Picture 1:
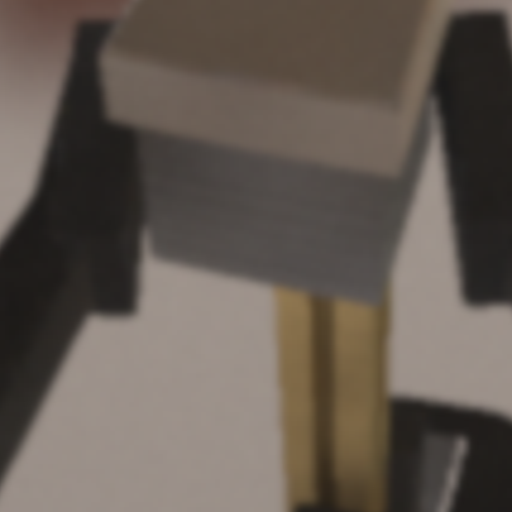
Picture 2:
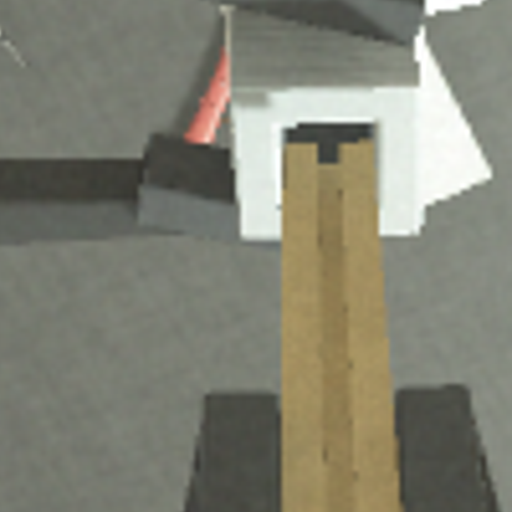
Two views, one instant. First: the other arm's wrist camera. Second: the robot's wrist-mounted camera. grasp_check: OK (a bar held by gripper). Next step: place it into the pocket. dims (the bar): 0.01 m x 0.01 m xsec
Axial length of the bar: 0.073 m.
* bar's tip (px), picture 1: [335, 260]
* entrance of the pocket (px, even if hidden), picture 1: [296, 203]
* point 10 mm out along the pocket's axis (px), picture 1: [298, 263]
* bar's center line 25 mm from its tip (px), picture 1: [335, 389]
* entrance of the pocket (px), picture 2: [327, 165]
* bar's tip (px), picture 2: [329, 179]
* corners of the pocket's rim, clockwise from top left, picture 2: [279, 128], [373, 125], [375, 201], [282, 203]
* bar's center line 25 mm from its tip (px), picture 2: [333, 320]
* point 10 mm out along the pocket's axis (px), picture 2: [329, 214]
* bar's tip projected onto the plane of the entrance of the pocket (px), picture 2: [327, 138]
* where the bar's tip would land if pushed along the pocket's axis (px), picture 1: [334, 209]
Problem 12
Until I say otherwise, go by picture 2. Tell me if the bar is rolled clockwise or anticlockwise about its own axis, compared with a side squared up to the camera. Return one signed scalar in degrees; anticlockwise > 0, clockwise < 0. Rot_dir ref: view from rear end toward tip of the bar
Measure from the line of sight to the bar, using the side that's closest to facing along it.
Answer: 0
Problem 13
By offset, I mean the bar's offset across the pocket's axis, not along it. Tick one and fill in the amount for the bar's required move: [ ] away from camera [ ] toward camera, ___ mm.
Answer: Away from camera, 4 mm
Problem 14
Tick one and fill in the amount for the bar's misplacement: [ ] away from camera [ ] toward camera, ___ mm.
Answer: Toward camera, 4 mm
